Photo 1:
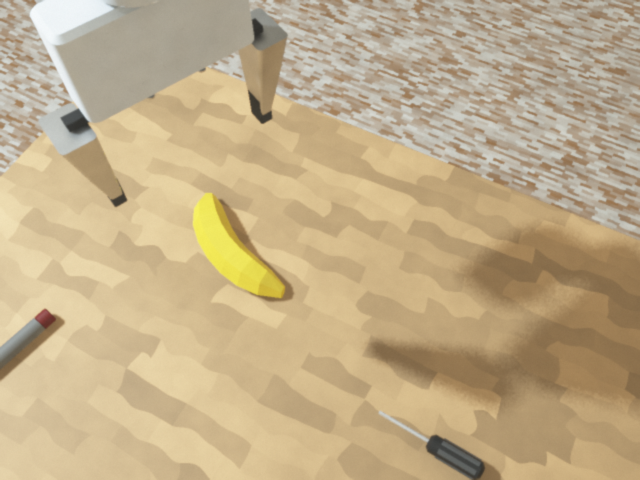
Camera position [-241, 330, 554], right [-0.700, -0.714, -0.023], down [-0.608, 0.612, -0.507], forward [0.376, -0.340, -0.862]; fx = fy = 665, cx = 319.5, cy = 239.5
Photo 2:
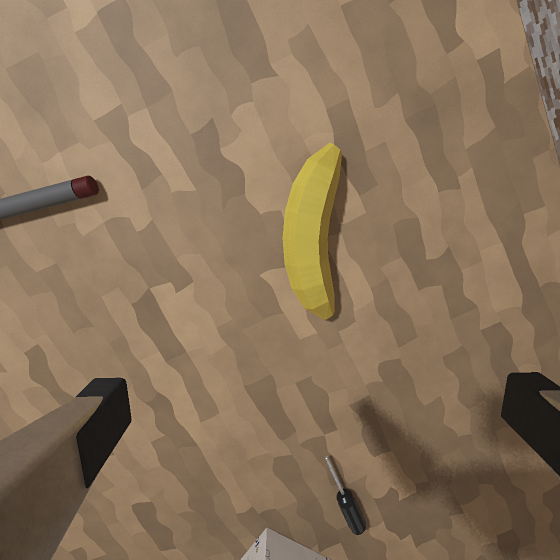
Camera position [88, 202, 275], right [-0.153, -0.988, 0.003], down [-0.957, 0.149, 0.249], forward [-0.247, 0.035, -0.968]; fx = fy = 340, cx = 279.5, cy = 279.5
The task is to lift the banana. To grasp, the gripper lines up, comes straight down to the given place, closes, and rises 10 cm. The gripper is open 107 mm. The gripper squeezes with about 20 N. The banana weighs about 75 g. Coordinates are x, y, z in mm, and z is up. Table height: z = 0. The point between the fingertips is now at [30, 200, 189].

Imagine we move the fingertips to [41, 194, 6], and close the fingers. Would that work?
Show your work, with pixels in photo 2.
Open fingertips: [231, 251] and [365, 250]
Their height above the table: 6 mm
Way in: clear.
The fingers overlap it by 23 mm from their tips.
Width at the pads: 34 mm
Once gripped, the pads press on it head-on.
Weight: about 75 g
Center of mass: [311, 237], 13 mm horizontally from the middle of where it's gripped
The pads can hold that.
Answer: Yes.

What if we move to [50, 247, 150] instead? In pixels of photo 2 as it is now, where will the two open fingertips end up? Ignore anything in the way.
[41, 311] and [318, 307]

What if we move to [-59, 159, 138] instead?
[302, 484] and [519, 481]

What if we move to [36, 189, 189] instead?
[163, 377] and [543, 372]

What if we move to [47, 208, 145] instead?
[146, 300] and [413, 297]

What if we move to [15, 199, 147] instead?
[184, 373] and [441, 369]

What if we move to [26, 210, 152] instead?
[148, 356] and [418, 353]
